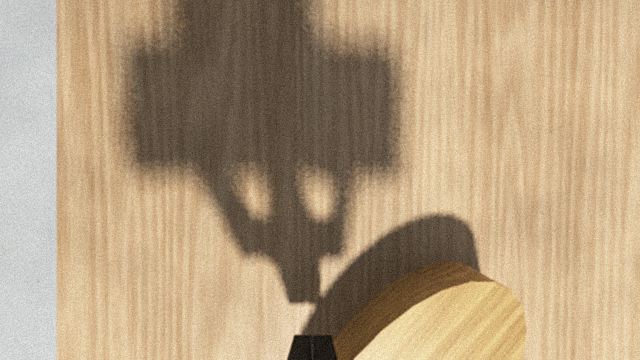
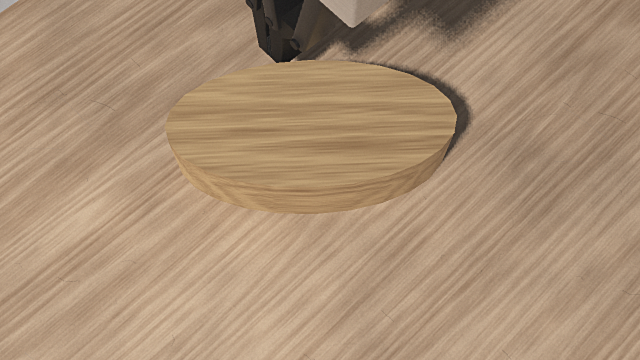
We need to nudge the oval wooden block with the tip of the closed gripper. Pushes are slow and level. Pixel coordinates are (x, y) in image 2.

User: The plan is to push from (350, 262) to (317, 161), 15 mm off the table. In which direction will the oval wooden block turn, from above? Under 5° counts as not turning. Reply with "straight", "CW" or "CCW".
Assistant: straight
